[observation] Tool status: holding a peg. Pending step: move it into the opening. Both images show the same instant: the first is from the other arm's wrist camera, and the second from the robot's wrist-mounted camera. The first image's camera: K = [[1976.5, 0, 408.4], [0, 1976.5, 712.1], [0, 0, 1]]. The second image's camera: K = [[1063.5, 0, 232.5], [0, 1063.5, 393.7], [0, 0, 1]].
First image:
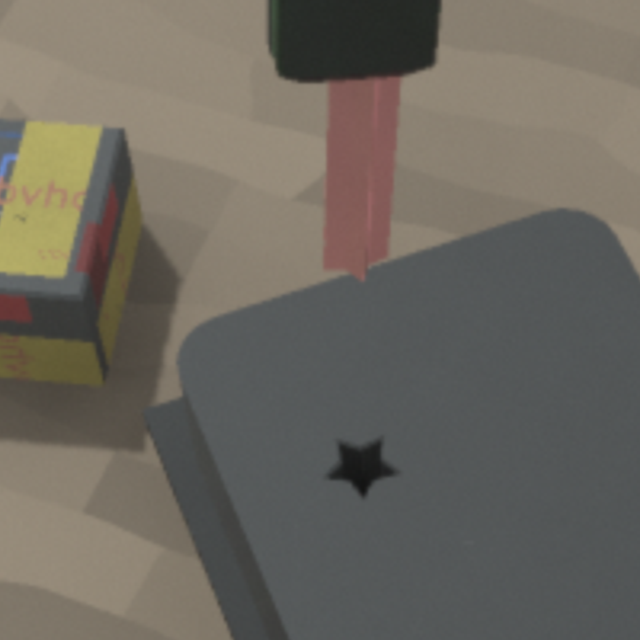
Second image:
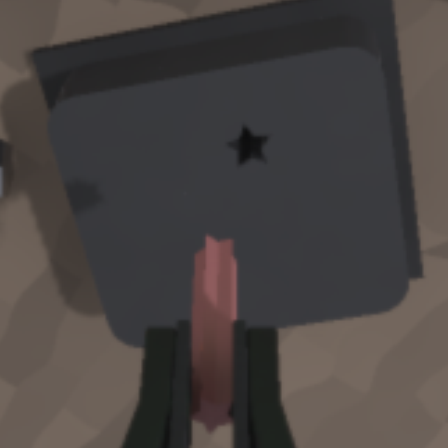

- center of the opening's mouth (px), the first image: (361, 465)
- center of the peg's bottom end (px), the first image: (352, 256)
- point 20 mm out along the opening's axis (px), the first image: (355, 373)
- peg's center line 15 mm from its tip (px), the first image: (357, 153)
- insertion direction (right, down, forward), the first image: [0.02, 0.45, 0.89]
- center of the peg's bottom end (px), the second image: (216, 251)
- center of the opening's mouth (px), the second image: (248, 147)
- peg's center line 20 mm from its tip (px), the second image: (215, 319)
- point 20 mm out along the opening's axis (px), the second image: (245, 187)
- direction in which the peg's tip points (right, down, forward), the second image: [0.00, -0.66, 0.75]
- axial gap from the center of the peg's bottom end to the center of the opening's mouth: 47 mm
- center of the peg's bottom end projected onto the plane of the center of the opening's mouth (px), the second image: (228, 147)
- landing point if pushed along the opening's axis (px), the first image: (367, 492)
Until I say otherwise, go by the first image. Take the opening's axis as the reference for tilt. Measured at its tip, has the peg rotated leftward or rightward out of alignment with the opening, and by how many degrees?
Leftward, 5°
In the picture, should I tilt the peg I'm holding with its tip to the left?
No
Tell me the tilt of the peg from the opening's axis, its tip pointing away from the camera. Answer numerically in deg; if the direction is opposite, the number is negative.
-3
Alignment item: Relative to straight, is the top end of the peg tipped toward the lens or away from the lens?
The top end is tipped 3° away from the lens.
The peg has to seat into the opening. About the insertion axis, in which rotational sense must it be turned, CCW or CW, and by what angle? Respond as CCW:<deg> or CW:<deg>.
CW:15
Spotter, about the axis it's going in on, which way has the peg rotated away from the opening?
Counterclockwise
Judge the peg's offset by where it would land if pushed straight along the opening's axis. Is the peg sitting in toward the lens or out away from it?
in
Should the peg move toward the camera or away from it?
away
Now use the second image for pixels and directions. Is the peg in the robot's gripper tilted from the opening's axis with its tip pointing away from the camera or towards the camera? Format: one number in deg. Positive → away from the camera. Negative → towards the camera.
-5
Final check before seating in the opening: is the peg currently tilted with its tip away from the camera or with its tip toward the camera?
It is tilted with its tip 5° toward the camera.
